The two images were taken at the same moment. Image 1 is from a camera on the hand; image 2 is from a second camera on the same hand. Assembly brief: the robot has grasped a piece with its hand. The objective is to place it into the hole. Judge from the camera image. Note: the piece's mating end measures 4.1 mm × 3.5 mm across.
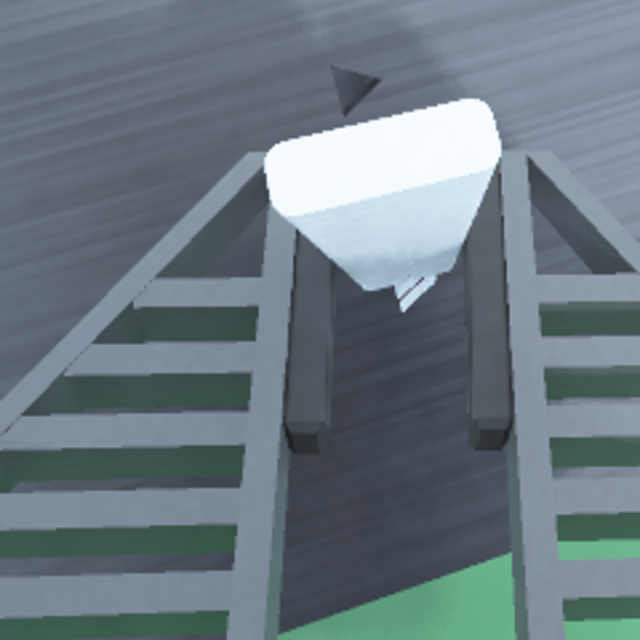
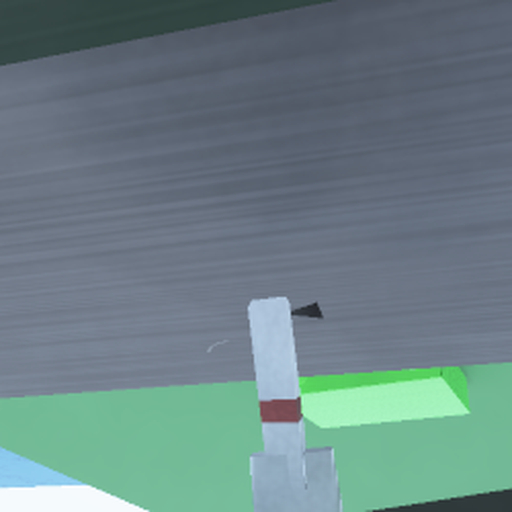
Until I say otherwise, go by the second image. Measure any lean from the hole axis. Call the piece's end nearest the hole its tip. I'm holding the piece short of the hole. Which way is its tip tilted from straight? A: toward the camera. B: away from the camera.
A
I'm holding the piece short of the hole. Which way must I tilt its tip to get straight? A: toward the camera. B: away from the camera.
B
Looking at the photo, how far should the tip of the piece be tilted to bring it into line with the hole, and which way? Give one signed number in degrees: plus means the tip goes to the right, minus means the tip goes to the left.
5°
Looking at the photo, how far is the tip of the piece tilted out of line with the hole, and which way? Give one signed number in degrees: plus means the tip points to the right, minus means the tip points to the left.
-5°
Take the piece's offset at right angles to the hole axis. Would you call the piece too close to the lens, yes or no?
Yes
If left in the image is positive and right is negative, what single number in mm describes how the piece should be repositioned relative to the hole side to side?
-3 mm
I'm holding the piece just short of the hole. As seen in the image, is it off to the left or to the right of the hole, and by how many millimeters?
To the left, 3 mm
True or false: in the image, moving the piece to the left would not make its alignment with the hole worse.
False
